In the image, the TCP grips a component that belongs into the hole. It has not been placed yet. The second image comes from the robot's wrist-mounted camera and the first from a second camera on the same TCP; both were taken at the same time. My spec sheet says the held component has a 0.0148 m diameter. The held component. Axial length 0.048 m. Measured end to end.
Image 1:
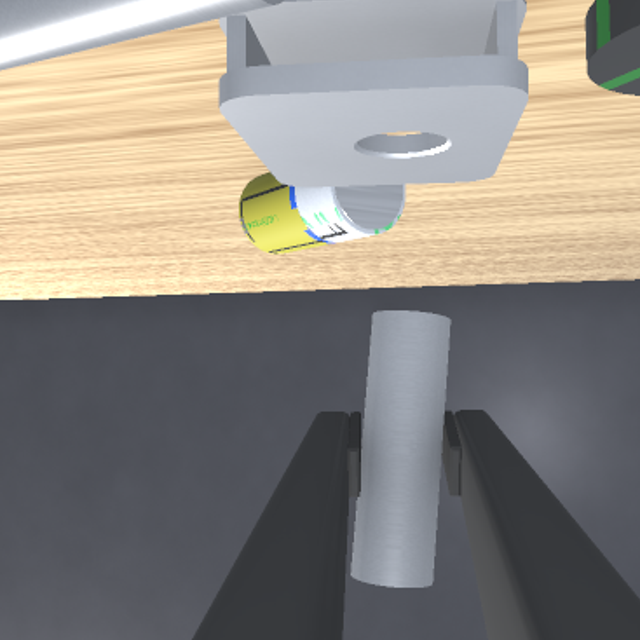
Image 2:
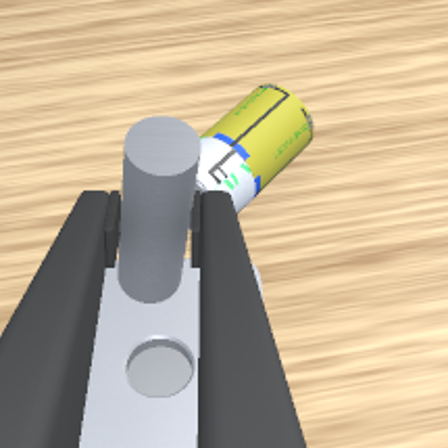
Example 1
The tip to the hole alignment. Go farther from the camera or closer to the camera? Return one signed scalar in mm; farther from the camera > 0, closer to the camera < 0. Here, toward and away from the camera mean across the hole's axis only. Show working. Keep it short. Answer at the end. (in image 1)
Image 1: tip at (411, 317), hole at (402, 145)
Image 2: tip at (149, 275), hole at (159, 365)
Let g be the gap along the axis, d the offset away from image 1's camera, and s the offset to the right in image 1
s ≈ 1.2 mm
In image 1 it looks 32.0 mm out along the axis: 0.97 g + 0.26 d = 32.0
In image 2 it looks 20.3 mm out along the axis: 0.53 g + 0.85 d + 0.04 s = 20.3
Solving: g = 31.9 mm, d = 3.9 mm
Answer: -3.9
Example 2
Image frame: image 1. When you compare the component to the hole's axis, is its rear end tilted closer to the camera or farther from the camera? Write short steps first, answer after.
Tip at (411, 317)
30 mm back along its center line: (399, 477)
If it were straight, that would be at (414, 476)
The difference has a component of 3.3 px closer to the camera
At about 0.94 px/mm, that's 3.3 / 0.94 = 3.5 mm
Its rear end leans asin(3.5 / 30) = 7° that way, so its tip points farther from the camera
Answer: Closer
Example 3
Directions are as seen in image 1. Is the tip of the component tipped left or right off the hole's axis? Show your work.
Tip at (411, 317)
30 mm back along its center line: (399, 477)
If it were straight, that would be at (414, 476)
The difference has a component of 15.1 px left
At about 5.39 px/mm, that's 15.1 / 5.39 = 2.8 mm
Its rear end leans asin(2.8 / 30) = 5° that way, so its tip points right
Answer: Right
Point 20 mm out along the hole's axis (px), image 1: (404, 251)
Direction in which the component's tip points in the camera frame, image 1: [0.09, -0.98, 0.16]
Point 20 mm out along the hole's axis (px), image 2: (156, 319)
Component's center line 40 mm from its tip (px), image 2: (160, 169)
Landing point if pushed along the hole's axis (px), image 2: (154, 352)
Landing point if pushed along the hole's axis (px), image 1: (408, 150)
